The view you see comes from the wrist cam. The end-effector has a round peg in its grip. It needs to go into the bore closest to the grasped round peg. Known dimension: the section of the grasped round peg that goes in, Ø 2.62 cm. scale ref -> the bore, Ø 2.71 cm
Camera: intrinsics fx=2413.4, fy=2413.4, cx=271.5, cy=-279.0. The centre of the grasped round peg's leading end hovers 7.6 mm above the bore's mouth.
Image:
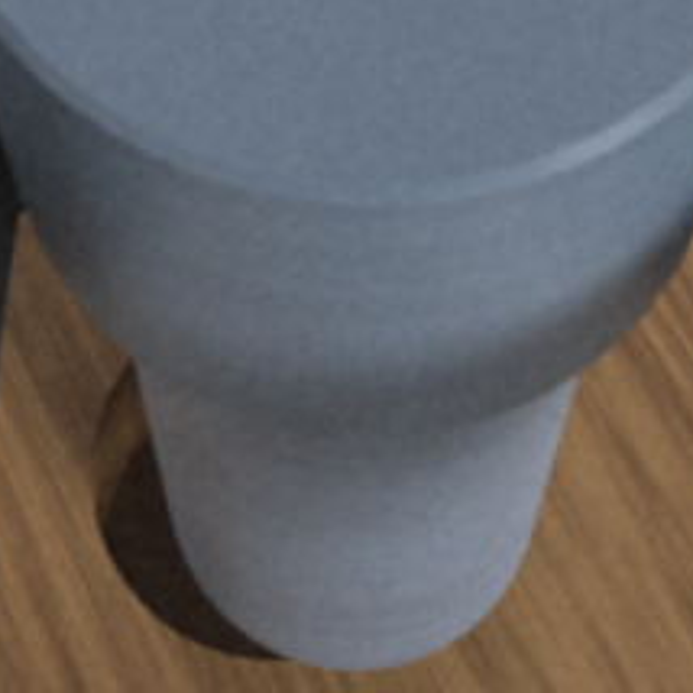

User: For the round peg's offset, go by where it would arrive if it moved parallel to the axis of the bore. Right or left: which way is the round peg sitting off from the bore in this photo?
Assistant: right

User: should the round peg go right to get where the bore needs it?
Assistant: no

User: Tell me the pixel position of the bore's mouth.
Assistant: [272, 468]

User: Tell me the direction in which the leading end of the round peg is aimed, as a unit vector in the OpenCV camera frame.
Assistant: [0.02, 0.52, 0.85]

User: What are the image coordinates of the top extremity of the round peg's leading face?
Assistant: [349, 295]

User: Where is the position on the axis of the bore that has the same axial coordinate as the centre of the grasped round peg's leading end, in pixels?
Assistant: [274, 441]

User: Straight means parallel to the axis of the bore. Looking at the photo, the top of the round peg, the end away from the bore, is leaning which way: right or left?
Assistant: left

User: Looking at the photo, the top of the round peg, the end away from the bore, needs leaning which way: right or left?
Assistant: right

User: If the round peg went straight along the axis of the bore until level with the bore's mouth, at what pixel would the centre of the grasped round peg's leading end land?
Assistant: [347, 501]

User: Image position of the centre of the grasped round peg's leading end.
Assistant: [352, 475]

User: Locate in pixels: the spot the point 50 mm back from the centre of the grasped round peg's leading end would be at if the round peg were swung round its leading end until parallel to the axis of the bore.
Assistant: [395, 239]

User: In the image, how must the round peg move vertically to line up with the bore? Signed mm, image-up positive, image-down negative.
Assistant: +2 mm

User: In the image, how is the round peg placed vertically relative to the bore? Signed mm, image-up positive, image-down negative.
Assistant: -2 mm

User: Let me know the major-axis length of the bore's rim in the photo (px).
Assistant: 370 px

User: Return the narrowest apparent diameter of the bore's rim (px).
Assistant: 362 px

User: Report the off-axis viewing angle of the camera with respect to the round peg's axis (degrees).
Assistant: 14°
